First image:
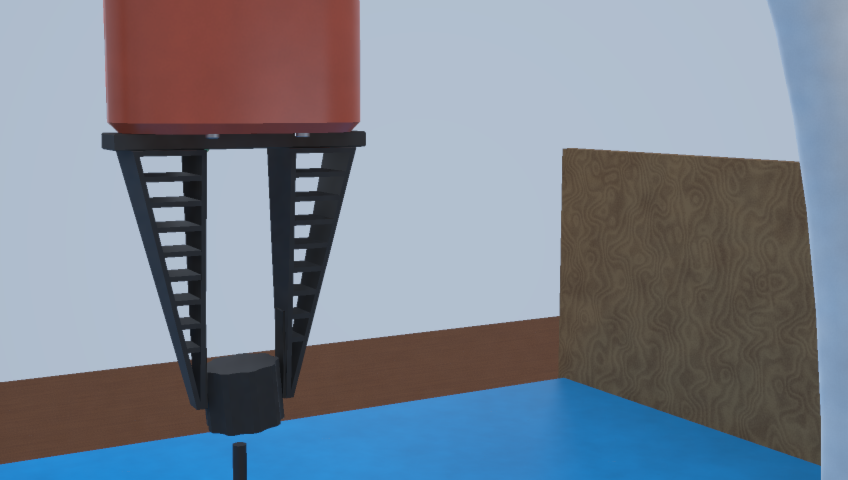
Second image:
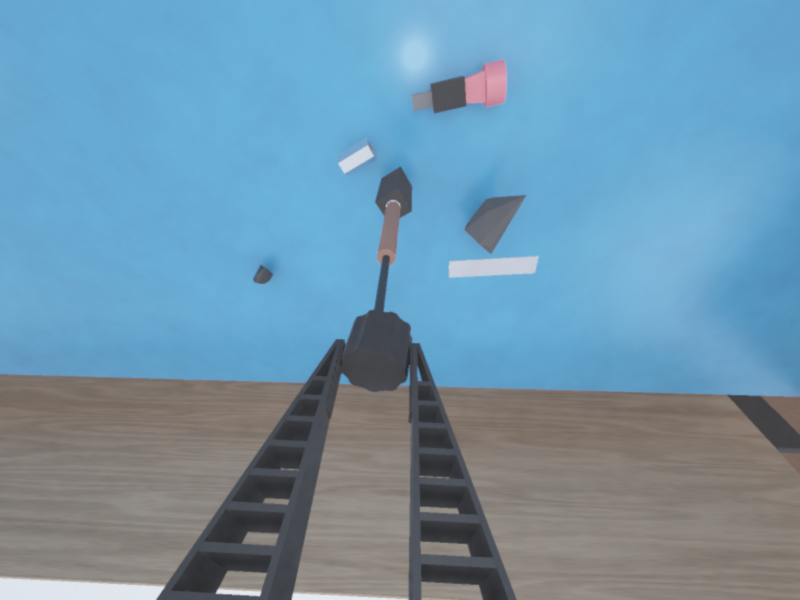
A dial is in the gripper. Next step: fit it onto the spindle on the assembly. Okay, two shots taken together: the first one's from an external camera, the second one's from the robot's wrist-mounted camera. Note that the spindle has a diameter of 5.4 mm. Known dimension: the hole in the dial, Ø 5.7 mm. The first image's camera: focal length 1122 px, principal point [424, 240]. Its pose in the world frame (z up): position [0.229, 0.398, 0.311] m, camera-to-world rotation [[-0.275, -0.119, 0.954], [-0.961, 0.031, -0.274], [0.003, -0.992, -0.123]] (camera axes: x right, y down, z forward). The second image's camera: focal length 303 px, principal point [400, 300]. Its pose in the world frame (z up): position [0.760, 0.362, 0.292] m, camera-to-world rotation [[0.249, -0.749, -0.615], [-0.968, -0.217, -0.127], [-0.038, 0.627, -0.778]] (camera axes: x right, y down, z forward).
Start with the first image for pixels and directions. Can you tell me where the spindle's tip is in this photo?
[239, 444]
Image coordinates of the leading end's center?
[245, 422]
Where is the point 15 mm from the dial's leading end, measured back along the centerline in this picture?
[241, 385]
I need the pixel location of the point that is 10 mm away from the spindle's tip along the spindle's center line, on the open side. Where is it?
[239, 418]
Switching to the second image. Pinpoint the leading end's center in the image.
[382, 332]
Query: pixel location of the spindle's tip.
[376, 325]
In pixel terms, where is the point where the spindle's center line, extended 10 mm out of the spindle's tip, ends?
[374, 339]
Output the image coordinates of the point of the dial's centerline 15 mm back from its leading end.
[376, 355]
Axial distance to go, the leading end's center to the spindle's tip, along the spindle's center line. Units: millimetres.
7 mm
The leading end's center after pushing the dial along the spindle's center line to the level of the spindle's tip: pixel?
[383, 322]
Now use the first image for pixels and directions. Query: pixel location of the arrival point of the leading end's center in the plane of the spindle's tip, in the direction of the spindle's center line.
[246, 441]
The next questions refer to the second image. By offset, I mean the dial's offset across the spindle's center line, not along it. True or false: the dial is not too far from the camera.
True
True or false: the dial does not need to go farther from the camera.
False
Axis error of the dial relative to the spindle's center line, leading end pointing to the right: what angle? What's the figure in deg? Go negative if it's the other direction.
5
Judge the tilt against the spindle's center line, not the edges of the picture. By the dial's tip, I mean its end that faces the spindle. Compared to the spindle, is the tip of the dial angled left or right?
Right.
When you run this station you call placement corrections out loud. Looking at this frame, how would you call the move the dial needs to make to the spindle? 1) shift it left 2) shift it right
1
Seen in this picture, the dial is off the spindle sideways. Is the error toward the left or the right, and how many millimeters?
Toward the right, 3 mm
